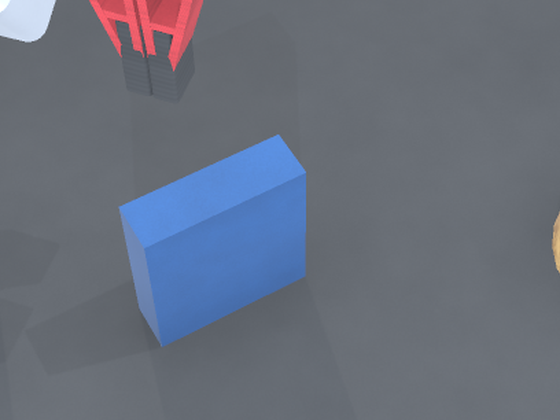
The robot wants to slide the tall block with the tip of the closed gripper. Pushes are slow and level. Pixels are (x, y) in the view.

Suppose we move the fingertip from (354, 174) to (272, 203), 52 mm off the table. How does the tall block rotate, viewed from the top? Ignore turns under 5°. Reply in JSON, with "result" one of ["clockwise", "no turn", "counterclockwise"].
{"result": "no turn"}
